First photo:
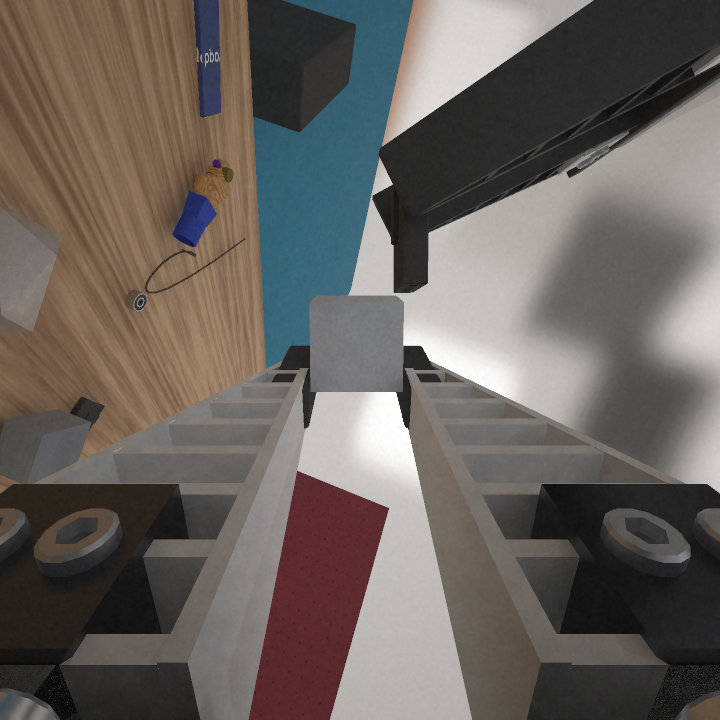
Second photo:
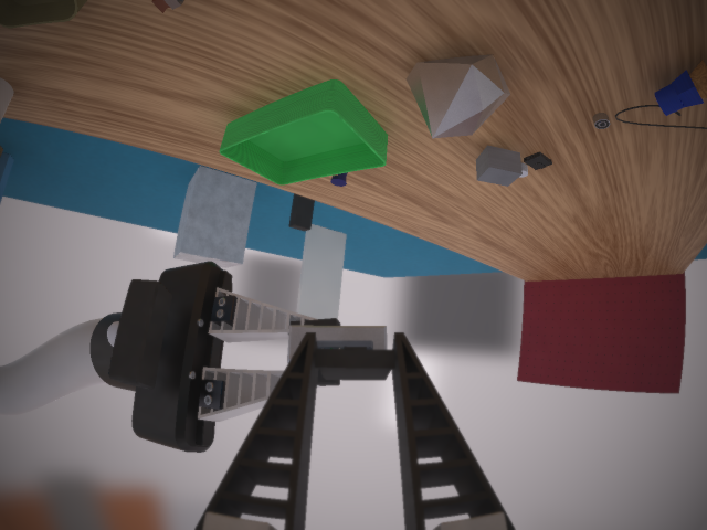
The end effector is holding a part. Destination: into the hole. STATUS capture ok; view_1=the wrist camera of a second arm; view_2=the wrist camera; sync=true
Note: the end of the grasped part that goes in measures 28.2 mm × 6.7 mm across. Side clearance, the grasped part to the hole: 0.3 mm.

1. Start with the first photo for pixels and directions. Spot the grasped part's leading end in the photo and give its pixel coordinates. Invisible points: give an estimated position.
[408, 289]

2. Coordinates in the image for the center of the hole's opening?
[363, 303]

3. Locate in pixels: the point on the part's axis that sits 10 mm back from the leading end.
[408, 254]

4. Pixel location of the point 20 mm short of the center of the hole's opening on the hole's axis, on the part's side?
[363, 229]

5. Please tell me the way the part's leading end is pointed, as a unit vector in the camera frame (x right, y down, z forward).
[0.01, 1.00, 0.10]

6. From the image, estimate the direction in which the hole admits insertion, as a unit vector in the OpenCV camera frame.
[0.00, 1.00, 0.09]

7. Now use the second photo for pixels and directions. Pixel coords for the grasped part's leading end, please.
[355, 373]

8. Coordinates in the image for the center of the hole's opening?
[343, 347]

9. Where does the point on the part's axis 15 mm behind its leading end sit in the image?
[355, 366]

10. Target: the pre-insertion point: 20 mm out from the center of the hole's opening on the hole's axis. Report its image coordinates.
[342, 336]

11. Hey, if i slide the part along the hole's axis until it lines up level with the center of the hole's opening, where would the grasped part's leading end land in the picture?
[355, 375]

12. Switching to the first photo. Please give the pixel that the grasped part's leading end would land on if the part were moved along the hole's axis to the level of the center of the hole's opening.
[408, 304]

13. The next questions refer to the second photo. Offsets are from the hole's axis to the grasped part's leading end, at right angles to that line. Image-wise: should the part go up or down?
Up

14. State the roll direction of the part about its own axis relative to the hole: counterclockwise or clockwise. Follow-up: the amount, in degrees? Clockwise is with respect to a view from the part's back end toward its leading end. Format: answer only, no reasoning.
clockwise, 1 deg

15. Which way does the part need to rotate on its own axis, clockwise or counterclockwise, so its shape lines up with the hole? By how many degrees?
counterclockwise, 1 deg

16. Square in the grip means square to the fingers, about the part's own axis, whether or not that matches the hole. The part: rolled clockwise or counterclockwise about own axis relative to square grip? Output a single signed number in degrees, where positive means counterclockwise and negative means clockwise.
-1

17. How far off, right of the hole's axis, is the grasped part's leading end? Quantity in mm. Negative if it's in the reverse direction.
5.6

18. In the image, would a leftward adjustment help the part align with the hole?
Yes

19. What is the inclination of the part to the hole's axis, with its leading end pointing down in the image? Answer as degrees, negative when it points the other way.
1

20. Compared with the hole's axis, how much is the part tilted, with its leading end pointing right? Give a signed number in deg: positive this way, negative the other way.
0

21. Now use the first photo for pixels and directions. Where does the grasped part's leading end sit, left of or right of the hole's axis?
right

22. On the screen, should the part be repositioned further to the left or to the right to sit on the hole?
It should be repositioned further to the left.
